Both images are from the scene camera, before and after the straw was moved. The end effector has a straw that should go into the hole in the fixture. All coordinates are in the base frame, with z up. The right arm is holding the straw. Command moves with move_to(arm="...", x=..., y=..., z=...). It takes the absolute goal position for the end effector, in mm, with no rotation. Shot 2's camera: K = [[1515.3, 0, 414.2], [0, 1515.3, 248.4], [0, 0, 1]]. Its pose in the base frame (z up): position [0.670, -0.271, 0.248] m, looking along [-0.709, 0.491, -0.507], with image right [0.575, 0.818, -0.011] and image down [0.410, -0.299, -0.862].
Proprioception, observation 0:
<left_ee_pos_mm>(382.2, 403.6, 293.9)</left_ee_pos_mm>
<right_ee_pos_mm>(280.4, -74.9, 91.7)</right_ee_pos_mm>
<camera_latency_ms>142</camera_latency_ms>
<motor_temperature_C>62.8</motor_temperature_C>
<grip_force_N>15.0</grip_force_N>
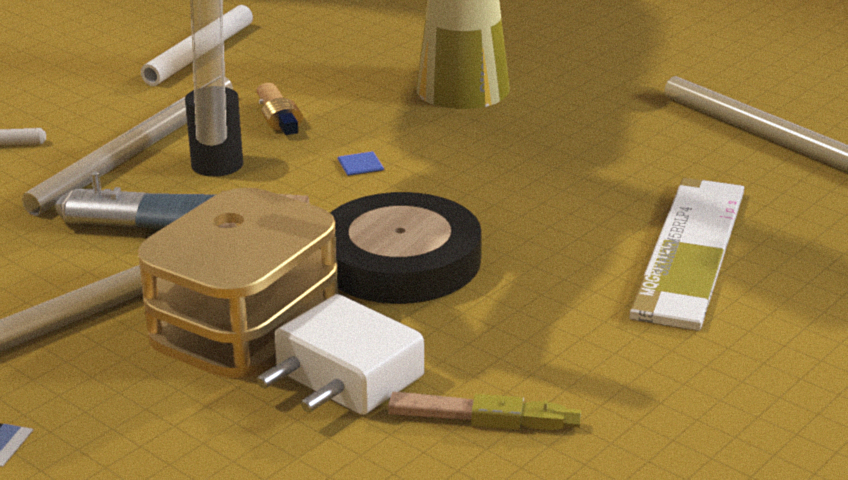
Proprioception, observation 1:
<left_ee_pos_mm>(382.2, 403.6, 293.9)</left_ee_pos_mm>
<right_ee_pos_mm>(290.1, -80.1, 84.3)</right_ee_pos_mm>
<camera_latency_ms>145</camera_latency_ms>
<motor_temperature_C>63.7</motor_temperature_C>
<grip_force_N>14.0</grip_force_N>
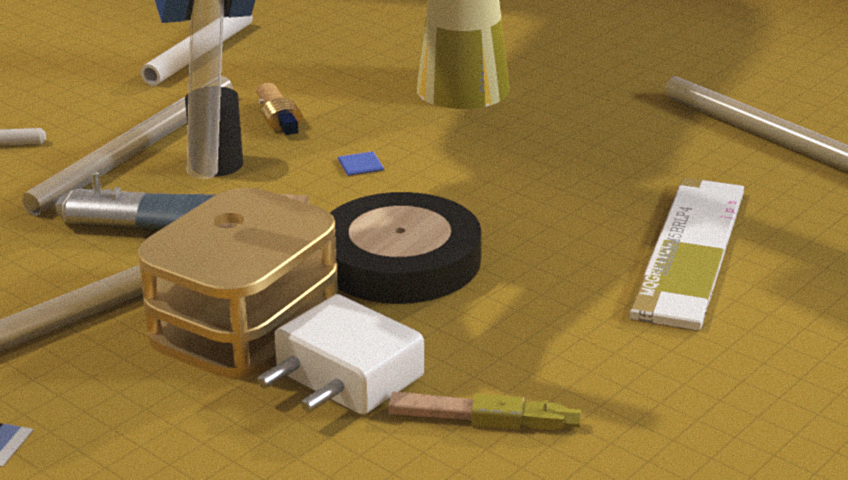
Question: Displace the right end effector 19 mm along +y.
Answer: move_to(arm="right", x=290.1, y=-61.1, z=84.3)
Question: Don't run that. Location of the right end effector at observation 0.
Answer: (280.4, -74.9, 91.7)
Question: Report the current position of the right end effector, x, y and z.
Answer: (290.1, -80.1, 84.3)
